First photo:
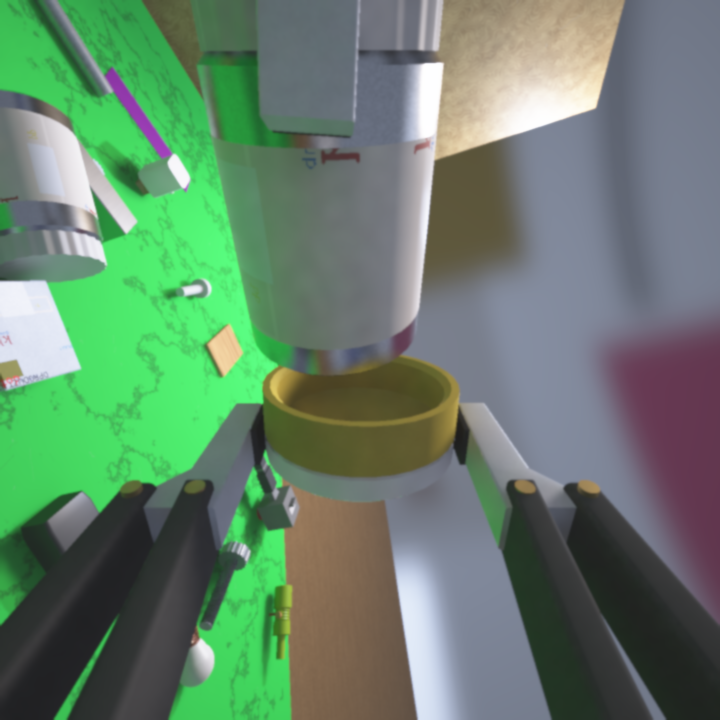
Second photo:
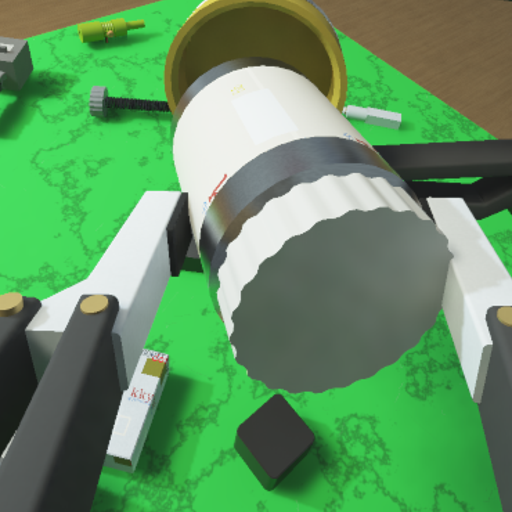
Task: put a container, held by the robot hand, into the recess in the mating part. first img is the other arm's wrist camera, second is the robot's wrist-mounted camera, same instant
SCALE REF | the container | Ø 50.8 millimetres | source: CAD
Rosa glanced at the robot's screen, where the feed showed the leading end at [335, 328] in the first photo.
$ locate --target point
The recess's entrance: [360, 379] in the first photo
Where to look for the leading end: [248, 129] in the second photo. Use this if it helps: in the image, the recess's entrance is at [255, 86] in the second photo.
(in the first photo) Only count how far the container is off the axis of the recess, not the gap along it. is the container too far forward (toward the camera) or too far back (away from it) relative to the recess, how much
too far back, 1.1 mm

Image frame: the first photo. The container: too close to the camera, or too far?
Too far

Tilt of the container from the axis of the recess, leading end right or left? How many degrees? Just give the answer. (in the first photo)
Right, 2 degrees

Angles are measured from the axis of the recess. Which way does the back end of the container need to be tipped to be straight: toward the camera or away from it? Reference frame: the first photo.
The back end needs to be tipped away from the camera.

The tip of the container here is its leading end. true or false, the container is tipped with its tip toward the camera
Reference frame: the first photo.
false
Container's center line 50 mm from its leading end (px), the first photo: [326, 153]
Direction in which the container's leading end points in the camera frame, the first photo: [0.00, 0.79, 0.62]
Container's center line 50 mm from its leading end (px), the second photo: [297, 217]
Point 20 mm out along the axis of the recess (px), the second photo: [251, 109]
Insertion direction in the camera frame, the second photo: [0.01, -0.44, 0.90]
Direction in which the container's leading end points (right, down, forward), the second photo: [-0.31, -0.45, 0.84]
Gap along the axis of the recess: 16.9 mm
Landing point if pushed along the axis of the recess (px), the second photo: [252, 109]
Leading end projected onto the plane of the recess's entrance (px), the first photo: [335, 378]
